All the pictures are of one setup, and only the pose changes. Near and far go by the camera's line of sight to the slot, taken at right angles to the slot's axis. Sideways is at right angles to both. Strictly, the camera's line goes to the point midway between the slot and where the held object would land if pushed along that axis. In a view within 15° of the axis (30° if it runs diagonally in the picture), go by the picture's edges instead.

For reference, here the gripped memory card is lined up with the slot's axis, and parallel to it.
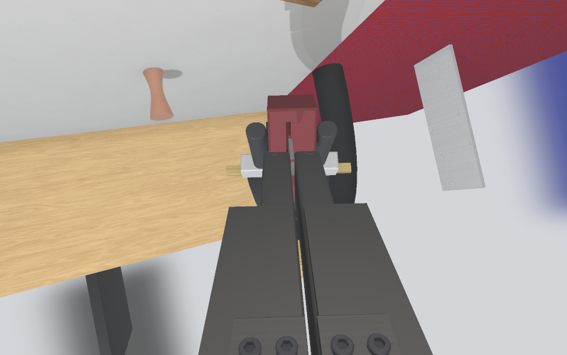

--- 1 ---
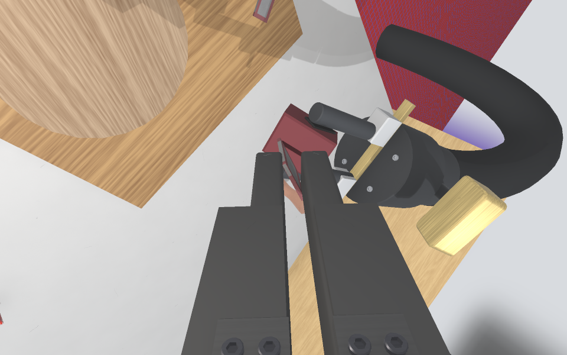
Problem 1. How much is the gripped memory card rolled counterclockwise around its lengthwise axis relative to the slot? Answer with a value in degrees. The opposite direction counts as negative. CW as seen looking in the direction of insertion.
-35.1
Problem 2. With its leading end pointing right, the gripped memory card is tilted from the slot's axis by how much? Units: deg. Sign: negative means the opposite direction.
-16.2
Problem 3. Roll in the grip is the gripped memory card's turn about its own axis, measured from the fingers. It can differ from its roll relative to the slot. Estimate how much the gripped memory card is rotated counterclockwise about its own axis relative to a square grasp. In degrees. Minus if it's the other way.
24.4
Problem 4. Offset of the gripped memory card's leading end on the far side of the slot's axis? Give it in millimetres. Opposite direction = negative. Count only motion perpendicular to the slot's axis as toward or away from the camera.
-4.9
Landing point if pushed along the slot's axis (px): (292, 142)
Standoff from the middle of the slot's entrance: 23.4 mm

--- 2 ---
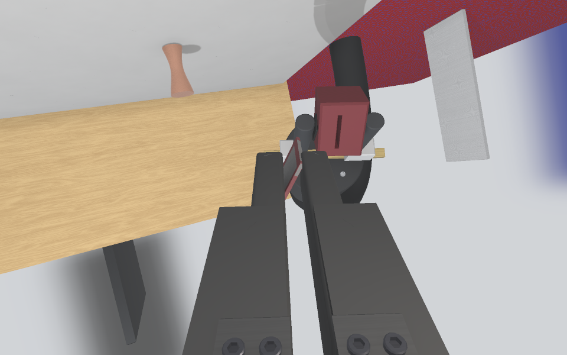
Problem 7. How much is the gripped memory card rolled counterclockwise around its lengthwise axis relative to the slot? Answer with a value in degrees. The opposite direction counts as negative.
-24.4
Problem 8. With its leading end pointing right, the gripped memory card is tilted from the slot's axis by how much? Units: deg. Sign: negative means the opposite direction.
-1.5
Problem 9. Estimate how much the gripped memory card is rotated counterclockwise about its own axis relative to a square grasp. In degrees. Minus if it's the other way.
-24.4
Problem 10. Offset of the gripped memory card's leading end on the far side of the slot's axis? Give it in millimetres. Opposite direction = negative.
-9.3
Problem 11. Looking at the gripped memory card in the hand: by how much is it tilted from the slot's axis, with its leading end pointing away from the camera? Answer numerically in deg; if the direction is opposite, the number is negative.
5.5
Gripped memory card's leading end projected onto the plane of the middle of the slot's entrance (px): (287, 131)
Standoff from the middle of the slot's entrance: 28.5 mm

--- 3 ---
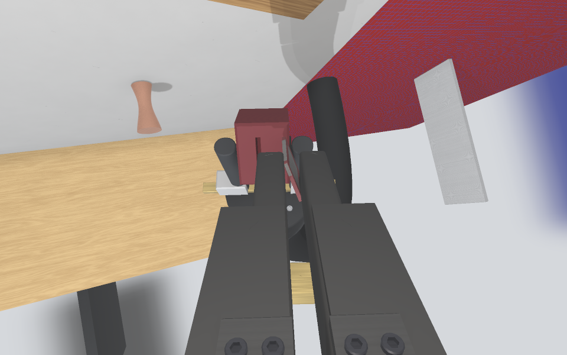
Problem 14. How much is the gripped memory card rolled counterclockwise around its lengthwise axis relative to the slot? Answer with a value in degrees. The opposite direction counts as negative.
19.4
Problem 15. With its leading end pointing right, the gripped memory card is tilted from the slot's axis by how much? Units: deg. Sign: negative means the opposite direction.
-0.5
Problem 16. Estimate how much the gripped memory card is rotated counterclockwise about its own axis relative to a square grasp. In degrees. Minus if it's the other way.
19.4
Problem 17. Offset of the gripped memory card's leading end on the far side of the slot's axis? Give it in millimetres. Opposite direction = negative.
-2.4
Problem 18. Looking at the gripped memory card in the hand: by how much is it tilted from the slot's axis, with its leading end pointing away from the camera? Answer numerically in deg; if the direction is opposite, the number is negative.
-2.3
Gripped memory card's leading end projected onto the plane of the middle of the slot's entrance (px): (290, 153)
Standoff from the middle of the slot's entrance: 0.6 mm
